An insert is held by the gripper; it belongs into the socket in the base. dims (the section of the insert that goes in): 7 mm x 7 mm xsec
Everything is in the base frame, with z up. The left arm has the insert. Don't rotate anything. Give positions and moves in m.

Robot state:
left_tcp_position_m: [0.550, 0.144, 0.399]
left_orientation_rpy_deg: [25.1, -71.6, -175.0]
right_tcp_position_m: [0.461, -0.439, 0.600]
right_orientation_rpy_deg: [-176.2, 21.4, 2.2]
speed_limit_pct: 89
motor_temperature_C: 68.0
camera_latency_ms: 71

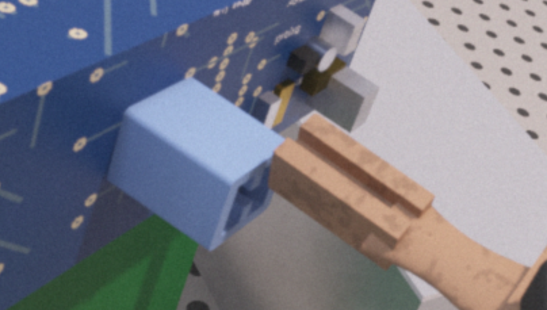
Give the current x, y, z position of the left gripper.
[0.550, 0.144, 0.399]

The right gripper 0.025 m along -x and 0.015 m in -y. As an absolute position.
[0.436, -0.454, 0.600]
